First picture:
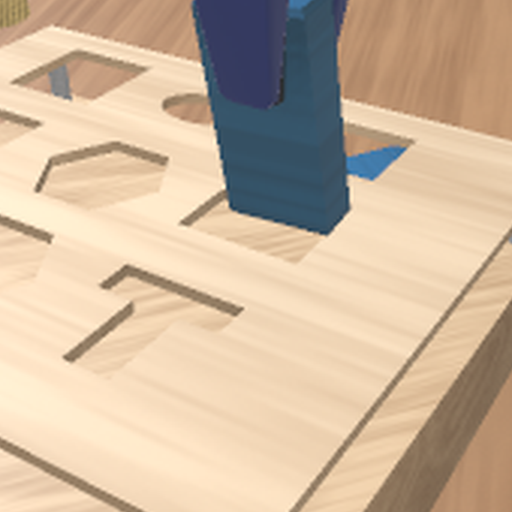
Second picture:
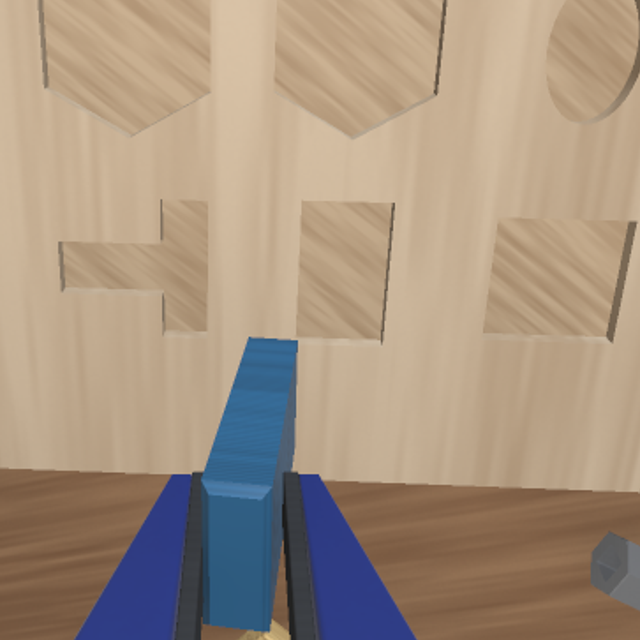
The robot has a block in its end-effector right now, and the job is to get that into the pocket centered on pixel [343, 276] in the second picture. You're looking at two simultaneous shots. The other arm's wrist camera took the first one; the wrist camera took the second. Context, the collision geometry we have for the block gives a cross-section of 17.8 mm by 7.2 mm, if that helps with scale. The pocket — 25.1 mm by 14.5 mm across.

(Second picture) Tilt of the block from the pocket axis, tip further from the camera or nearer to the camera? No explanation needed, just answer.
further
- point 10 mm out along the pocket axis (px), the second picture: x=350, y=303
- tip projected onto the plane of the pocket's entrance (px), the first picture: x=290, y=277
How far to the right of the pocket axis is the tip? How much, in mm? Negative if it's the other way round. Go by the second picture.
-13
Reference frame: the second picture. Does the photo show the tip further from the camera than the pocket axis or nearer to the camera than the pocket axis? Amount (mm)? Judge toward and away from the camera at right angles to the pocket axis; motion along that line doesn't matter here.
12 mm further
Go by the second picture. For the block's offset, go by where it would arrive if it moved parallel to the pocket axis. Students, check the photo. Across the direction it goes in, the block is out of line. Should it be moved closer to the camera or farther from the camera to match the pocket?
Closer
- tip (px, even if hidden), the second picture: x=272, y=390
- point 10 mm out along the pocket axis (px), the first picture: x=255, y=175
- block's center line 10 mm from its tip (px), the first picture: x=282, y=161
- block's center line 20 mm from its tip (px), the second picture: x=255, y=469
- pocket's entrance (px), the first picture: x=257, y=224
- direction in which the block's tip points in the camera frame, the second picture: [0.14, -0.25, 0.96]
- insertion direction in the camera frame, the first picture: [0.00, 0.80, 0.60]
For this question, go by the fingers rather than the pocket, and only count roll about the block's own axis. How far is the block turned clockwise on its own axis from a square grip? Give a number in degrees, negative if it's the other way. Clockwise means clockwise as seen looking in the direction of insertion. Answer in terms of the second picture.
0
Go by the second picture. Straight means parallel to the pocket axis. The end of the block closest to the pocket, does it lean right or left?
It leans right.
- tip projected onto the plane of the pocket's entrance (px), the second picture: x=272, y=350
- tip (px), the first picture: x=290, y=215
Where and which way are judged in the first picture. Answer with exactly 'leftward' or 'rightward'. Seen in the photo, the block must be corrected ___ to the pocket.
leftward
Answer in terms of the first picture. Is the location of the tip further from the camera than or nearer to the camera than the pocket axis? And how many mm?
17 mm nearer
